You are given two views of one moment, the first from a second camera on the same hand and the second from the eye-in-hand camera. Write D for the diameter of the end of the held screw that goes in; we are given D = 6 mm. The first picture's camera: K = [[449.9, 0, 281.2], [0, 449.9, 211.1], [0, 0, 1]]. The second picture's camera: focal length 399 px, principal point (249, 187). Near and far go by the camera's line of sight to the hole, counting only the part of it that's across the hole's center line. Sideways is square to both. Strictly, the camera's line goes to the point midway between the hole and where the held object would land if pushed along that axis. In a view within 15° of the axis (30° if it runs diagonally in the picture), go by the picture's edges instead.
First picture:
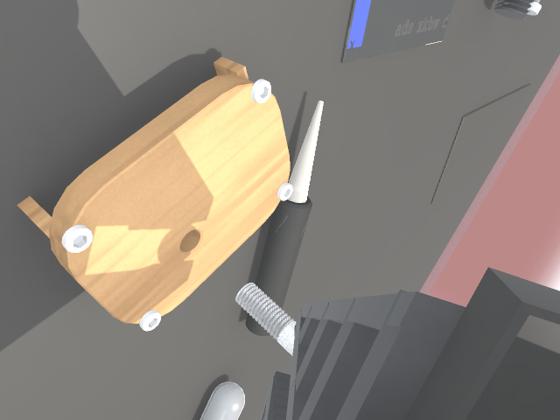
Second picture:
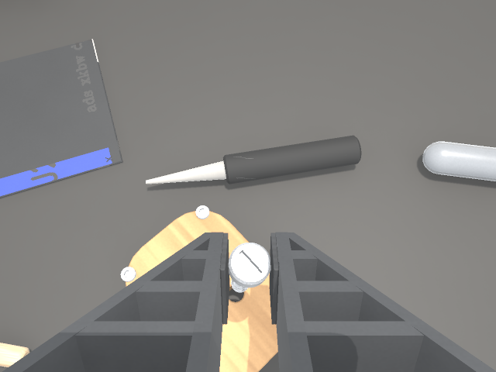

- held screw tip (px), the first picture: (244, 292)
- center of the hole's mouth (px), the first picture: (191, 242)
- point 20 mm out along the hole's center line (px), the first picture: (246, 284)
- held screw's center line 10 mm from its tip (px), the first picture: (274, 320)
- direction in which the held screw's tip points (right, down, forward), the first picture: [-0.71, -0.55, 0.44]
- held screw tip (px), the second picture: (240, 283)
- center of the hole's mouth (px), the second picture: (235, 293)
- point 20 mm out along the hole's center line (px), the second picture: (233, 284)
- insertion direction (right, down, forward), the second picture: [0.00, 0.39, 0.92]
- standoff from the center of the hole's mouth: 20 mm
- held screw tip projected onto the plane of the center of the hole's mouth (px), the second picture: (241, 292)
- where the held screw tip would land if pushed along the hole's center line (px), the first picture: (189, 249)
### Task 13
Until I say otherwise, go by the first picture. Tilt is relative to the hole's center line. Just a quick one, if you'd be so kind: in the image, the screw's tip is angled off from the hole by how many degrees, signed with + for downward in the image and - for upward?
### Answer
-5°
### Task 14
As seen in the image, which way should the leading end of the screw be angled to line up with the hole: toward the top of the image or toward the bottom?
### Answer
bottom
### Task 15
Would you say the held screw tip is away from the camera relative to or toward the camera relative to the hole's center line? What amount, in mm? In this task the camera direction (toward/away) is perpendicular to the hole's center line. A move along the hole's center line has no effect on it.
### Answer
1 mm away
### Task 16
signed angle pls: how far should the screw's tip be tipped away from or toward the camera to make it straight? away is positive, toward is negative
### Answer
+5°
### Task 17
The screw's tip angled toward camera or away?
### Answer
toward
